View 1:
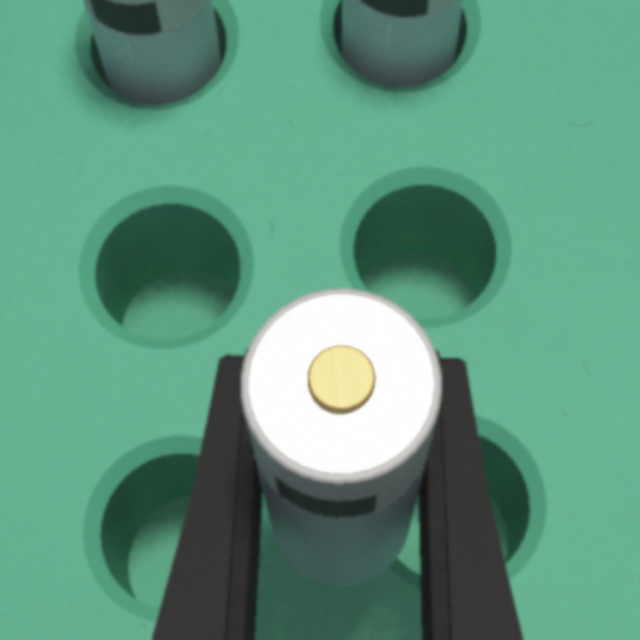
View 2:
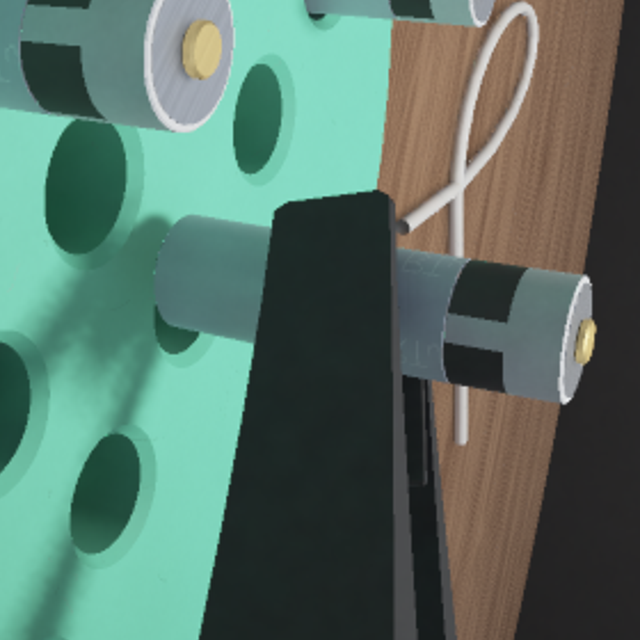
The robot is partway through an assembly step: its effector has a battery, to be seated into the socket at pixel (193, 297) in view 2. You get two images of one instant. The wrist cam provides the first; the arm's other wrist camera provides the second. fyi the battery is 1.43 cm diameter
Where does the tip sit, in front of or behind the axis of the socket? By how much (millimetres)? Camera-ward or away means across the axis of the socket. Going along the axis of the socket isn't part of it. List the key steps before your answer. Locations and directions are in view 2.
Tip at [182, 270], socket at [193, 297]
Gap along the axis ≈ 4.4 mm
Pushed straight in, it lands at [153, 264]
Its miss has a component of 45.9 px toward the viewer
Scale that way ≈ 3.86 px/mm
Offset = 45.9 / 3.86 = 11.9 mm
Answer: in front, 11.9 mm
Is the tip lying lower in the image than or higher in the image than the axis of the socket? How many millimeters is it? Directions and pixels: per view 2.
higher, 3.3 mm
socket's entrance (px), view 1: [454, 502]
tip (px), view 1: [340, 515]
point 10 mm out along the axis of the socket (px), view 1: [462, 482]
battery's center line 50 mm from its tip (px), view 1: [341, 381]
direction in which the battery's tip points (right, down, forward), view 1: [-0.03, 0.38, 0.92]
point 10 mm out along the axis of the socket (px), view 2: [258, 311]
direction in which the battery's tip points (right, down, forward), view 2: [-0.93, -0.10, 0.36]
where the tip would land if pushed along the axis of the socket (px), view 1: [340, 523]
